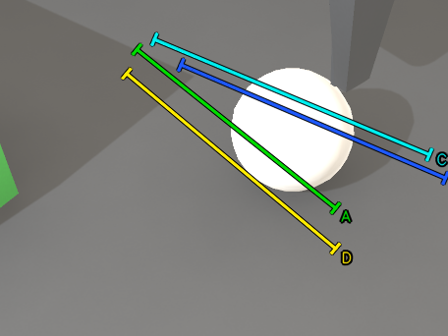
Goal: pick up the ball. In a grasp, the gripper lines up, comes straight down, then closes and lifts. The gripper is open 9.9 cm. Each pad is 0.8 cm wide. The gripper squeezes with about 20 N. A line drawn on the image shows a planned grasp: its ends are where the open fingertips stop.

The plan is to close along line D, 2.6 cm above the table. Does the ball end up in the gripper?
No.
